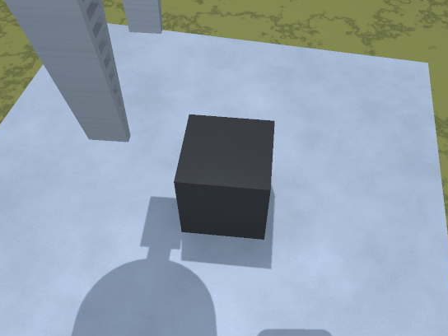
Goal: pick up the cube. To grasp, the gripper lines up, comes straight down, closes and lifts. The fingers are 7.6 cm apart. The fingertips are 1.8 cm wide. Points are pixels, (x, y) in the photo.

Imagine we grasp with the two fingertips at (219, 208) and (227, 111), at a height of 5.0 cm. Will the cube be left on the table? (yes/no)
no
